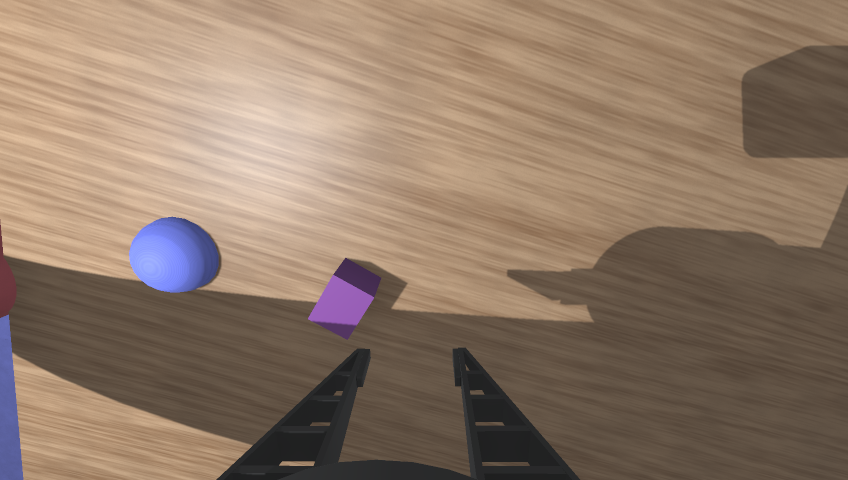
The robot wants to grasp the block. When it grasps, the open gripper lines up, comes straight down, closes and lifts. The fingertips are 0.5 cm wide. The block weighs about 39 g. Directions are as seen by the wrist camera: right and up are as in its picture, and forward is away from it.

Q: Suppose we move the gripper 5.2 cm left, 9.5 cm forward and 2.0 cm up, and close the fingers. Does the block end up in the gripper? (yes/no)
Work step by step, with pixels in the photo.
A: Open fingertips: (318, 278) and (366, 277)
Their height above the table: 2.5 cm
Way in: clear.
The fingers overlap it by 0.8 cm from their tips.
They meet a corner or a slope.
That's too steep for friction to hold.
Answer: no

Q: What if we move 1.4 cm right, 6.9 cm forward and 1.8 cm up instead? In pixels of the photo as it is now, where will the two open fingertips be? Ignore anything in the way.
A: (410, 286) and (464, 286)

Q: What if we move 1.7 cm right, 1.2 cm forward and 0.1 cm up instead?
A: (413, 341) and (488, 340)
